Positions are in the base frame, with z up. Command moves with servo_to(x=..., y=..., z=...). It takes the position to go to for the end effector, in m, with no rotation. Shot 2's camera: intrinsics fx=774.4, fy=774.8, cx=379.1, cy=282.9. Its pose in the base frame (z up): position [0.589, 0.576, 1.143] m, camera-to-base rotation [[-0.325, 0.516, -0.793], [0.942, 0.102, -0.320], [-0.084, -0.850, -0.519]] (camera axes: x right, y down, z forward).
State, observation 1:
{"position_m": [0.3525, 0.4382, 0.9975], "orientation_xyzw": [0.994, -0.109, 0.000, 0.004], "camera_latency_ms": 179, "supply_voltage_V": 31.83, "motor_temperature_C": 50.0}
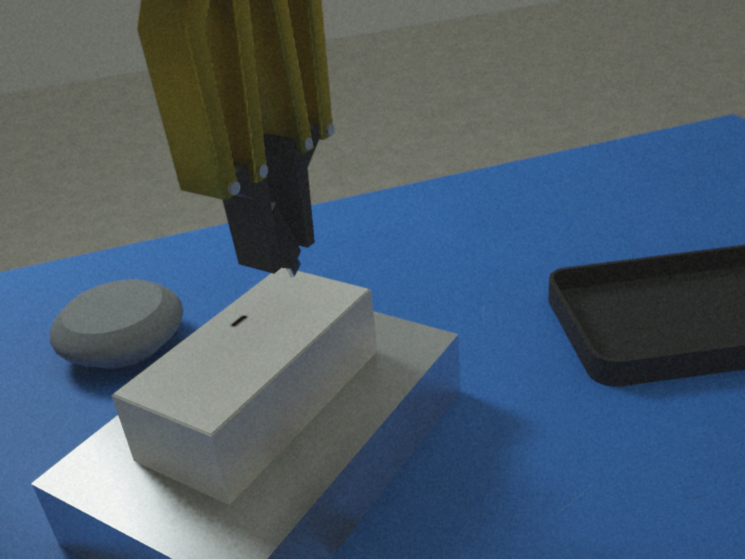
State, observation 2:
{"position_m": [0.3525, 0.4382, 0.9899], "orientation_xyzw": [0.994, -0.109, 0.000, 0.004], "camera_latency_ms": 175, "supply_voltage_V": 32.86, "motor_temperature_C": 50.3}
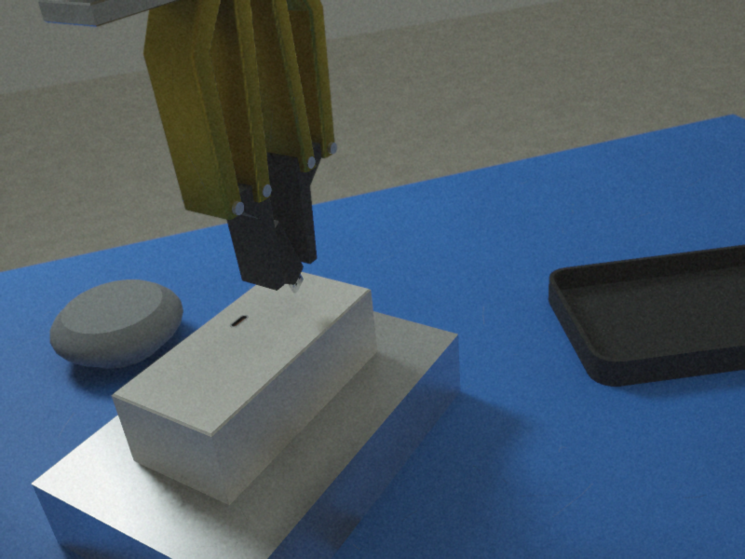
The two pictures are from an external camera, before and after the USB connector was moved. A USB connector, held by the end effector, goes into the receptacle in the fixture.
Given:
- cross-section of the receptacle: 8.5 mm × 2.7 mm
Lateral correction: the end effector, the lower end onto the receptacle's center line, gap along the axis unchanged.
servo_to(x=0.3660, y=0.4150, z=0.9899)

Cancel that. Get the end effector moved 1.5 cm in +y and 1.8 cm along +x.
servo_to(x=0.3705, y=0.4532, z=0.9899)

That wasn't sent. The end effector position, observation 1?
[0.3525, 0.4382, 0.9975]
